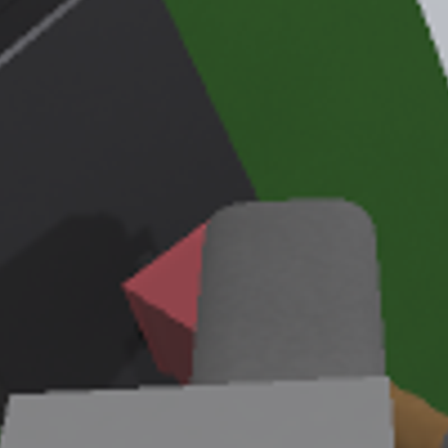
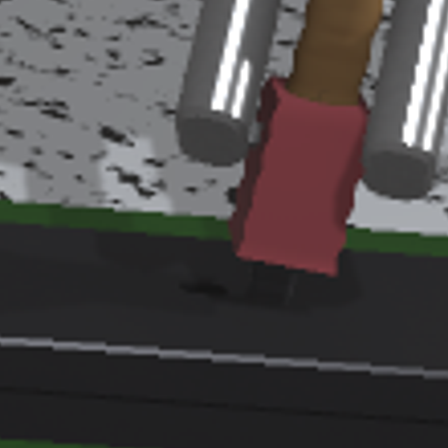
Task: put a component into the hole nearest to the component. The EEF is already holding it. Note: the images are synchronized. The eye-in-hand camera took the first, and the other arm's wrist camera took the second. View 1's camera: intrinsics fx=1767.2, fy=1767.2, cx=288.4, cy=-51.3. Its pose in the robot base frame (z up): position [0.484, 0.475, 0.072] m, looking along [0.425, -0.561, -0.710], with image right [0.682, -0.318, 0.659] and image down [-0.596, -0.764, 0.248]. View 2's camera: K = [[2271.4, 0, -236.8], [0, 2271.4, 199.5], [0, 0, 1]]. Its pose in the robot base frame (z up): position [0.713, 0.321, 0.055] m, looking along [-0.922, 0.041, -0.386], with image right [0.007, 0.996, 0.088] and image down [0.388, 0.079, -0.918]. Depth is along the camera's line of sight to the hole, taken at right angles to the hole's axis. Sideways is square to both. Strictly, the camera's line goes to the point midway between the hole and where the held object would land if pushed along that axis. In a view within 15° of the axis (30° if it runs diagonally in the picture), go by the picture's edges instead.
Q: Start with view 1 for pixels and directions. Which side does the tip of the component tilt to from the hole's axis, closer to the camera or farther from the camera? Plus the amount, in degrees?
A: 5° farther
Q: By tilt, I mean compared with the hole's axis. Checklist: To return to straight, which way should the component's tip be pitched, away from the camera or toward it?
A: The tip should be pitched 5° toward the camera.
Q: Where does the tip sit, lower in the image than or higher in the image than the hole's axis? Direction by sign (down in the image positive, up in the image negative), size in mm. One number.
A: -4
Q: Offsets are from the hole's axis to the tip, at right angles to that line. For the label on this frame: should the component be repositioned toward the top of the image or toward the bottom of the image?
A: Bottom
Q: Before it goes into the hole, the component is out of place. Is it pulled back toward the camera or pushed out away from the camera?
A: Pulled back
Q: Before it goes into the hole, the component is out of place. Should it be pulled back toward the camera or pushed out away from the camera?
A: Pushed out
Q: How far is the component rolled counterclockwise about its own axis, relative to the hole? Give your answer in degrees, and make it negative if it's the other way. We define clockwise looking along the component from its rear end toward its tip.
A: -6
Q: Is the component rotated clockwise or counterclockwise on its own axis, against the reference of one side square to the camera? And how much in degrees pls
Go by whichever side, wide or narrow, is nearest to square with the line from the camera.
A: Can't tell exactly from this view: somewhere between 37° clockwise and 6° clockwise. I'd look again from closer, or from another side.
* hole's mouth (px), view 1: (153, 332)
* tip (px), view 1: (148, 273)
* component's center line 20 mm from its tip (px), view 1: (299, 369)
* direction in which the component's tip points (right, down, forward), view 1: [-0.61, -0.21, 0.76]
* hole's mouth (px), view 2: (203, 288)
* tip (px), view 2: (266, 299)
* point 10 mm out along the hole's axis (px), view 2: (221, 190)
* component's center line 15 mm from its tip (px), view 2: (306, 149)
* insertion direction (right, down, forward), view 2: [-0.09, 0.92, 0.39]
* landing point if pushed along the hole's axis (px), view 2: (266, 302)
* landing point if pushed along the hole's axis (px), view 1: (146, 272)
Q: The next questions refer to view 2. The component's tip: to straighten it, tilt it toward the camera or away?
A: Away, by 3°.
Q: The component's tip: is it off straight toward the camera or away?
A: Toward, by 3°.
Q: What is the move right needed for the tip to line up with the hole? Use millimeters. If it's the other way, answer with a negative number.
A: -6
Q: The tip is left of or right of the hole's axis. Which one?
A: right
